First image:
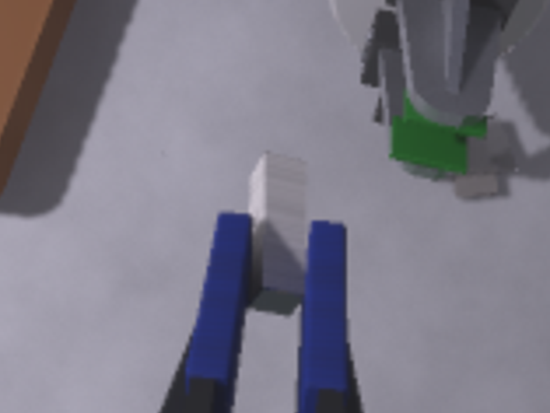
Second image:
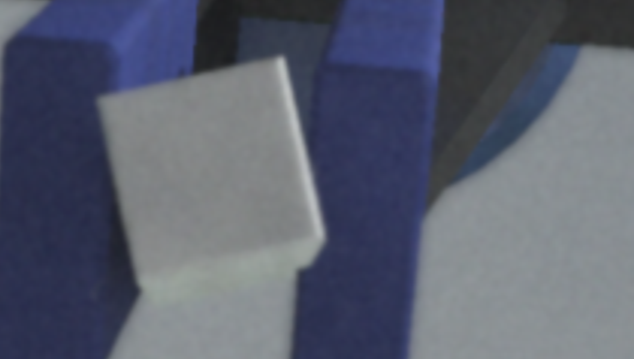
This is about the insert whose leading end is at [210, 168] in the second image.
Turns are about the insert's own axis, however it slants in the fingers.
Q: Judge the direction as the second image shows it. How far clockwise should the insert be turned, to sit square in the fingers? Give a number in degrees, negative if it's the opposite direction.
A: 19

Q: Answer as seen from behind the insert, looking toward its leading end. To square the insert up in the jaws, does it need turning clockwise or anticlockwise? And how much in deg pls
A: 19 degrees anticlockwise
